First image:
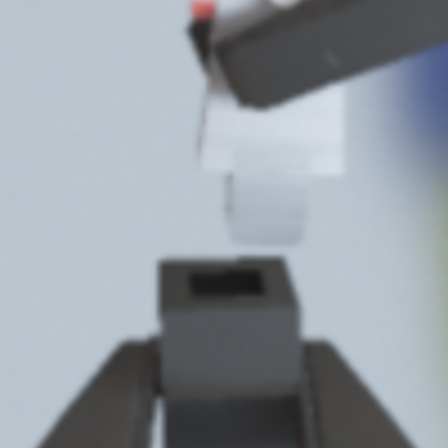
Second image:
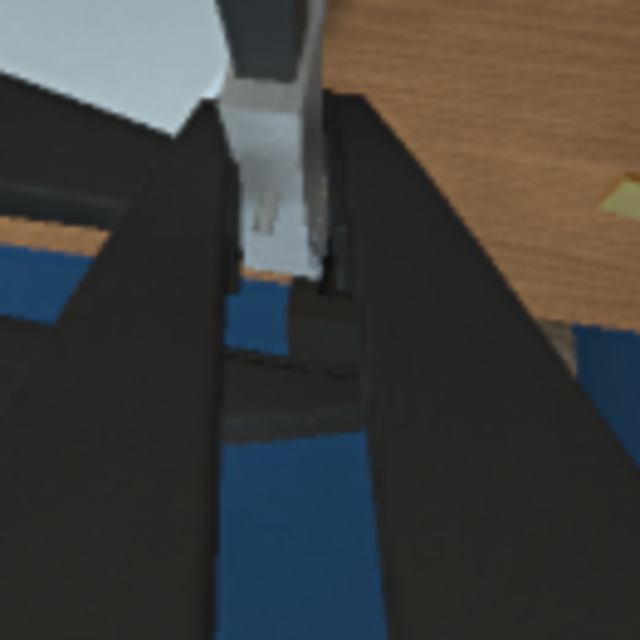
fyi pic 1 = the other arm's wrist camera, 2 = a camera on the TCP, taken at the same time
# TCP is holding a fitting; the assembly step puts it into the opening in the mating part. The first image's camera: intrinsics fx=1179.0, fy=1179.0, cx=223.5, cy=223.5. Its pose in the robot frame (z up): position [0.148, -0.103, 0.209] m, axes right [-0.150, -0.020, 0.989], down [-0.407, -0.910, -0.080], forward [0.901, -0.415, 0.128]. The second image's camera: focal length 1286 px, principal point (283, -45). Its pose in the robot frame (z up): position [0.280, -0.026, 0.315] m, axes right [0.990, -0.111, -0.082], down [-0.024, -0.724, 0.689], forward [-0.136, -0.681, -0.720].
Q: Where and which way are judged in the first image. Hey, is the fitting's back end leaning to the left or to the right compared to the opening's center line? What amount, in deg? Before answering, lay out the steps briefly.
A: Tip at (262, 234)
10 mm back along its center line: (269, 143)
If it were straight, that would be at (263, 143)
The difference has a component of 5.6 px to the right
At about 9.74 px/mm, that's 5.6 / 9.74 = 0.6 mm
Its back end leans asin(0.6 / 10) = 3° that way, so its tip points to the left
Final answer: Right, 3°

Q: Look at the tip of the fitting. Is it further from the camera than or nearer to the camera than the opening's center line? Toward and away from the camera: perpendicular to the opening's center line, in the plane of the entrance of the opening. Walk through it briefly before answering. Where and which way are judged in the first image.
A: The first image: tip at (262, 234), opening at (225, 281)
The second image: tip at (292, 249), opening at (355, 268)
Let g be the gap along the axis, d the offset away from the first image's camera, and s the offset to the right in the first image
s ≈ 4.1 mm
In the first image it looks 4.9 mm out along the axis: 0.92 g + 0.38 d - 0.01 s = 4.9
In the second image it looks -7.5 mm across the axis (right is positive): 0.98 d - 0.2 s = -7.5
Solving: g = 8.2 mm, d = -6.8 mm
Final answer: Nearer

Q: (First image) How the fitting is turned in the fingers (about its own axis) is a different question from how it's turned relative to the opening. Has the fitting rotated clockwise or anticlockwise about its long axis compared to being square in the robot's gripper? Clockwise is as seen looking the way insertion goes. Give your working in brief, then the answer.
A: Across its tip, its midline runs from (232, 233) to (293, 235)
Square in the fingers, that would run from (233, 236) to (292, 233)
So it's rolled about 12° clockwise
Final answer: Clockwise

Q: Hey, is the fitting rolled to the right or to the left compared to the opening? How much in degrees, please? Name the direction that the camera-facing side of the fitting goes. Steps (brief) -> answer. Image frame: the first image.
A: Across its tip, its midline runs from (232, 233) to (293, 235)
Matched to the opening, that would run from (232, 234) to (293, 235)
So it's rolled about 2° to the left
Final answer: Left, 2°
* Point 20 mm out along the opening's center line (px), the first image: (225, 109)
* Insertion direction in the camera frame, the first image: [0.00, 0.94, 0.34]
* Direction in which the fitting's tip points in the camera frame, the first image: [-0.05, 0.94, 0.34]
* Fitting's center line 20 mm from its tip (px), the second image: (283, 156)
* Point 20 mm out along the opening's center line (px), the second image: (356, 173)
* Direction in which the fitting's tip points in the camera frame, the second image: [0.05, 0.66, 0.75]
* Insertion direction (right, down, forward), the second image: [0.04, 0.70, 0.71]
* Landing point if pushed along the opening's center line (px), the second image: (294, 285)
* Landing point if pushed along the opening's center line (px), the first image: (262, 306)

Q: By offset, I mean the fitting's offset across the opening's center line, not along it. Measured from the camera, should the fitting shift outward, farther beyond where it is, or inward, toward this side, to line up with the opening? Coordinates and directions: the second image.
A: Outward
